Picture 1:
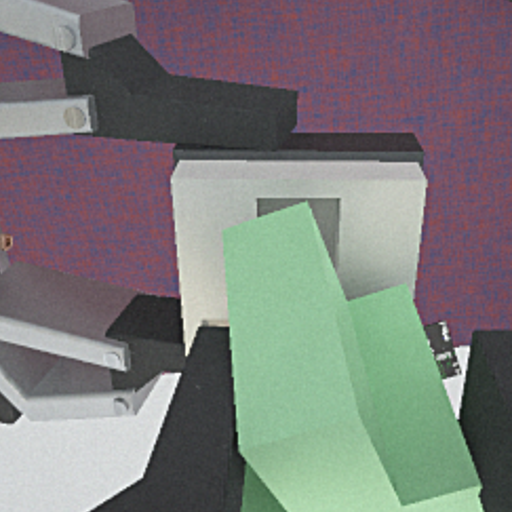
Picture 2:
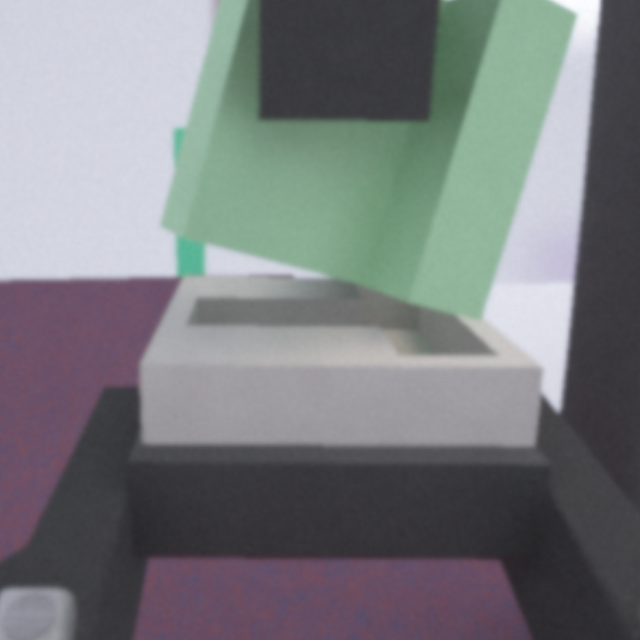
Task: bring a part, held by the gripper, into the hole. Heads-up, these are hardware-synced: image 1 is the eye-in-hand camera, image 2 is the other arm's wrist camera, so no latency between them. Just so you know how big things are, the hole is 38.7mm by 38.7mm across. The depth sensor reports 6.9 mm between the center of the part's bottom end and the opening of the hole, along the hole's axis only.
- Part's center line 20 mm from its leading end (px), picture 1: [316, 379]
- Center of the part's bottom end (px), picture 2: [294, 264]
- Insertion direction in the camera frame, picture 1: [0.00, -0.46, 0.89]
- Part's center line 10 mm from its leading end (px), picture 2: [314, 198]
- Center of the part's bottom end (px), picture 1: [298, 288]
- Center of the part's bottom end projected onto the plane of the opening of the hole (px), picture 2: [293, 310]
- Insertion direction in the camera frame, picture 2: [-0.01, 0.97, 0.24]
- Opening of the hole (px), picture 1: [297, 289]
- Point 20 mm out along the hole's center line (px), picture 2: [327, 174]
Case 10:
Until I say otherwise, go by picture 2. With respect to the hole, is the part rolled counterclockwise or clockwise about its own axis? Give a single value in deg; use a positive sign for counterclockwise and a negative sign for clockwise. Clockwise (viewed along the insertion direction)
19.3
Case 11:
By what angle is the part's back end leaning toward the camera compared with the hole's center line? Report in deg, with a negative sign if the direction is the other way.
-9.3
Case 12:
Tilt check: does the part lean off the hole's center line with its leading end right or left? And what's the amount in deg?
14.5° left
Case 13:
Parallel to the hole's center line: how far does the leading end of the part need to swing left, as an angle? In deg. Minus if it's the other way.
-14.5
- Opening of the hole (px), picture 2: [322, 311]
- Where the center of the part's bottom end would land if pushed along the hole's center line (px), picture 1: [298, 270]
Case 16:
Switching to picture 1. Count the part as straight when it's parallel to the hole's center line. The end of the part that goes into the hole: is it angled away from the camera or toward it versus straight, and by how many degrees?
Toward the camera, 15.6°
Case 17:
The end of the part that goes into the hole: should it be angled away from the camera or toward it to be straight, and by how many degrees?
Away from the camera, 15.6°
